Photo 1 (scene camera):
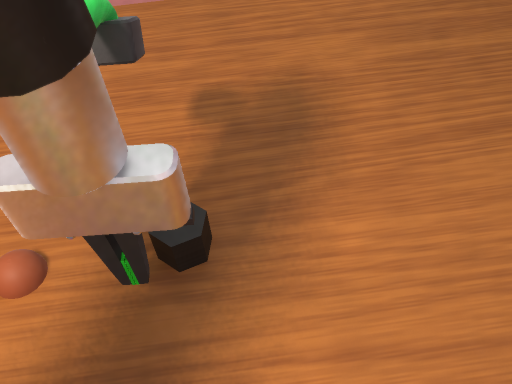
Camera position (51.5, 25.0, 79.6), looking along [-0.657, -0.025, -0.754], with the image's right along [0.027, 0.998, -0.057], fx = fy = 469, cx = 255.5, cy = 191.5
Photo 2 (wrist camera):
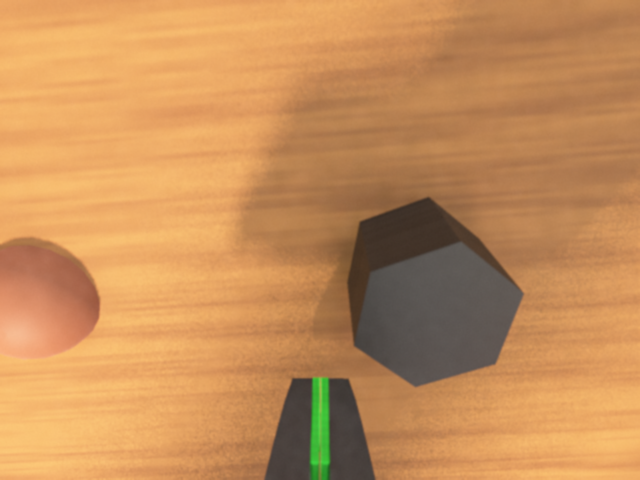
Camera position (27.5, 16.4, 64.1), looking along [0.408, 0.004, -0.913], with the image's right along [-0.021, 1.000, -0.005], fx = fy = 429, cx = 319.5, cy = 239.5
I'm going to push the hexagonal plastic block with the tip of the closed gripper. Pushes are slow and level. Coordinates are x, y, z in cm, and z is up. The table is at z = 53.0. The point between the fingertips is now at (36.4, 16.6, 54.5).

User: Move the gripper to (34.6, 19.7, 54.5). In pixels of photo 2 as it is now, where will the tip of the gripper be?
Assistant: (436, 338)

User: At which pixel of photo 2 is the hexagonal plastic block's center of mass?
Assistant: (422, 287)

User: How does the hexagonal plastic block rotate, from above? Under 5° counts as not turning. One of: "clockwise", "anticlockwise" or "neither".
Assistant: anticlockwise

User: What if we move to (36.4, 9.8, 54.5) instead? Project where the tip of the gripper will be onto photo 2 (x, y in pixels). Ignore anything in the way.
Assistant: (86, 380)

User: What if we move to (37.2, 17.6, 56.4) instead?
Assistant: (360, 465)
